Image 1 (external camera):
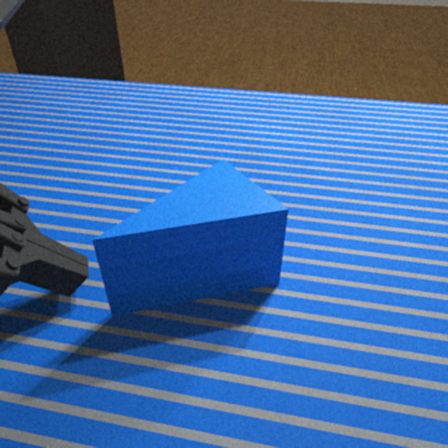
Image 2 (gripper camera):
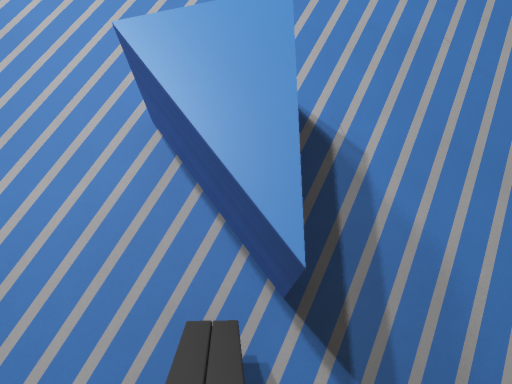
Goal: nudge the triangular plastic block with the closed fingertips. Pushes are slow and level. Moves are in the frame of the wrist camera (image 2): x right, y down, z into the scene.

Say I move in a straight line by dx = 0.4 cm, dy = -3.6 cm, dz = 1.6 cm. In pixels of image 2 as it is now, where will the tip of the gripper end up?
(231, 203)

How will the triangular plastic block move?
It slides, and turns counterclockwise by about 15° (seen from above).
